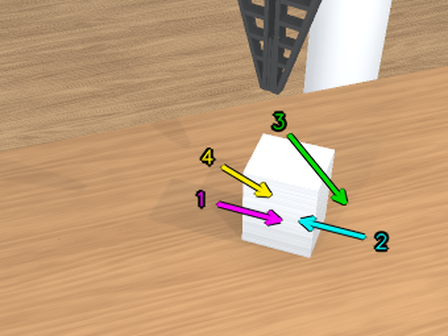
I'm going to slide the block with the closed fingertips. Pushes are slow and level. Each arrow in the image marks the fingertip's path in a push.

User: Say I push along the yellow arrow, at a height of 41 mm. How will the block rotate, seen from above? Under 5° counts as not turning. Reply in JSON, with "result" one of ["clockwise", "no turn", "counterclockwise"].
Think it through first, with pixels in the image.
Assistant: The push goes from [223, 167] to [268, 194].
In the image, it goes mostly right.
The center of mass is at [286, 196]. Projected to the push's height, it's at [287, 191].
The push's line passes below the center of mass.
Pushing right, below the center of mass, turns it counterclockwise.
Answer: {"result": "counterclockwise"}
